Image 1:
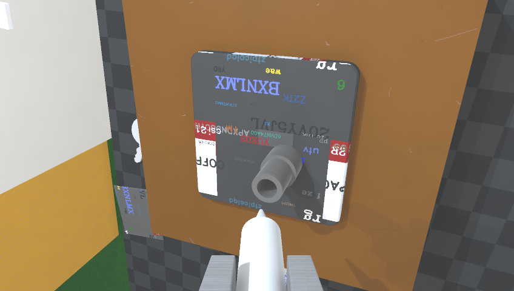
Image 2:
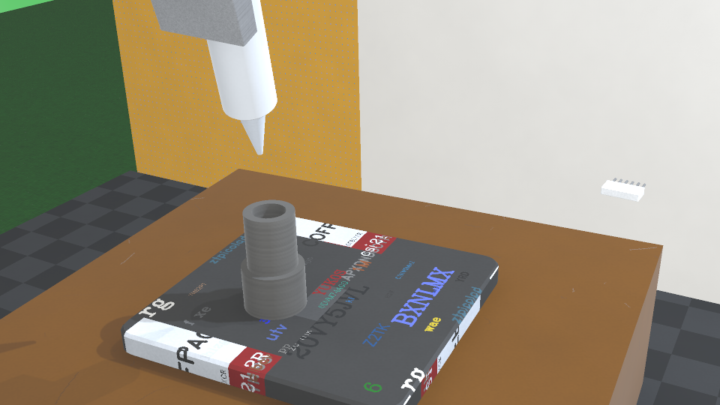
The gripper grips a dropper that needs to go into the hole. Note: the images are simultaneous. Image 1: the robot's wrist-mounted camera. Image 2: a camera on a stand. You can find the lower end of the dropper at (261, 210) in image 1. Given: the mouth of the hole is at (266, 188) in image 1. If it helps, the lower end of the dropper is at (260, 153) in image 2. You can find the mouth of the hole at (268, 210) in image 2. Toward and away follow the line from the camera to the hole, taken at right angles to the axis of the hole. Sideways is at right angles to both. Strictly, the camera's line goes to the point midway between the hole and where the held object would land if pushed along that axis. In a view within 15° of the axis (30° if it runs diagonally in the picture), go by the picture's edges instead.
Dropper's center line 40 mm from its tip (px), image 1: (261, 272)
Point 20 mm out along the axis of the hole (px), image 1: (251, 211)
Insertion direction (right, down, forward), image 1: [0.33, -0.37, 0.87]
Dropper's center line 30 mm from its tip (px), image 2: (242, 65)
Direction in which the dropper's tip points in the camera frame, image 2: [0.07, 0.71, 0.71]
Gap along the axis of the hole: 20 mm
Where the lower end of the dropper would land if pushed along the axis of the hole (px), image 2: (264, 217)
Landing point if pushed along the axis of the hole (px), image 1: (275, 188)
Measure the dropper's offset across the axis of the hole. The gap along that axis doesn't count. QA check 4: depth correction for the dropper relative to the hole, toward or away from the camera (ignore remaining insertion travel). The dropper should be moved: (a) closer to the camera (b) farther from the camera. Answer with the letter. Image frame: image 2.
b
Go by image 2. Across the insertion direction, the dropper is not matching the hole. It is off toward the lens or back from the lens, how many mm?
Toward the lens, 4 mm.
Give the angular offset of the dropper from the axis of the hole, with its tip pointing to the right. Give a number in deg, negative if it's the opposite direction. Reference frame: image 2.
5
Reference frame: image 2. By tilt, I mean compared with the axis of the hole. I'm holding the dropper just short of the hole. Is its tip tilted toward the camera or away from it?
Away from the camera.
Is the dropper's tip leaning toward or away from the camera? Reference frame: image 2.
It's leaning away from the camera.
